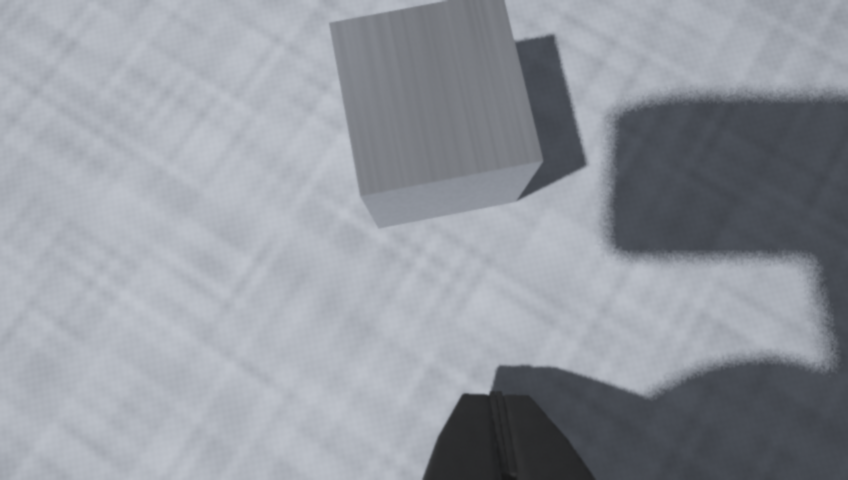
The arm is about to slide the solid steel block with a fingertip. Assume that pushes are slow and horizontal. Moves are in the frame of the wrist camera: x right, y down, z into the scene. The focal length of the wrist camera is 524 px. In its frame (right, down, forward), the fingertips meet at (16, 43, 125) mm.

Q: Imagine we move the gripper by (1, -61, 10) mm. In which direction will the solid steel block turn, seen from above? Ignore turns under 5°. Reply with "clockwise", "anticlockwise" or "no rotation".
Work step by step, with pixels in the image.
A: The push goes from (493, 421) to (491, 171).
In the image, it goes mostly up.
The center of mass is at (433, 123). Projected to the push's height, it's at (433, 129).
The push's line passes right of the center of mass.
Pushing up, right of the center of mass, turns it counterclockwise.
Answer: anticlockwise

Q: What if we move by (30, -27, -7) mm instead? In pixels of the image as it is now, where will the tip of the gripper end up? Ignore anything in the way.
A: (633, 312)
